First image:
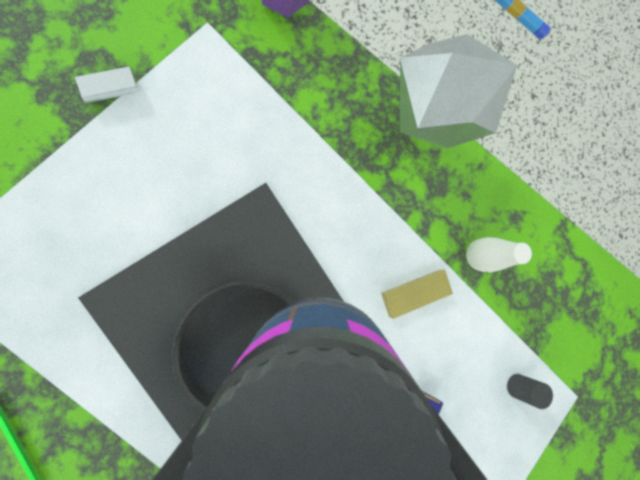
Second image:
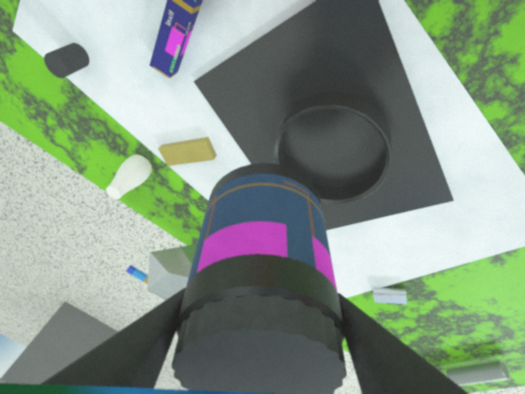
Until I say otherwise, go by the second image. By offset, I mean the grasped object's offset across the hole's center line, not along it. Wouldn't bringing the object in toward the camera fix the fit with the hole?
Yes
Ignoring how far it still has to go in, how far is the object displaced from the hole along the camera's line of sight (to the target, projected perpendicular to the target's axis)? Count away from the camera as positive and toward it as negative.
+7.4 mm
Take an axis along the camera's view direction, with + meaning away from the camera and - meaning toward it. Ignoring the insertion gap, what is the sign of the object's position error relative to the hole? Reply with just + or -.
+
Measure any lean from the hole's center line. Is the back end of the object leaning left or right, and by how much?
Right, 13.7°
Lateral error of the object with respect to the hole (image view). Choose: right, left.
Left
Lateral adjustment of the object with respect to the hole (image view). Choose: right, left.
Right
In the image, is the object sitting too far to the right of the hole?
No
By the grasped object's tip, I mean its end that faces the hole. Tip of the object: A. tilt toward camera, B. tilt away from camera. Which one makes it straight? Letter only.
A
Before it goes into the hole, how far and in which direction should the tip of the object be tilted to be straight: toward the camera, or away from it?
5.8° toward the camera
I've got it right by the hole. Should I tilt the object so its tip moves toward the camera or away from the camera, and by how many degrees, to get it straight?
Tip toward the camera, 5.8°
